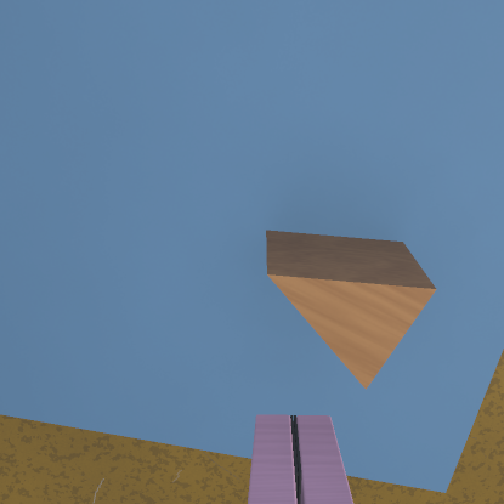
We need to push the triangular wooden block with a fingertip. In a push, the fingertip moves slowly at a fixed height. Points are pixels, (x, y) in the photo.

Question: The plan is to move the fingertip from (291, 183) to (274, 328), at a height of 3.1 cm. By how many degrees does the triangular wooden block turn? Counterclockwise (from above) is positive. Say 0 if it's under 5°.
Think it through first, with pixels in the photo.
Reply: In the photo, it goes mostly down.
The center of mass is at (347, 290). Projected to the push's height, it's at (352, 306).
The push's line passes left of the center of mass.
Pushing down, left of the center of mass, turns it counterclockwise.
Answer: 59
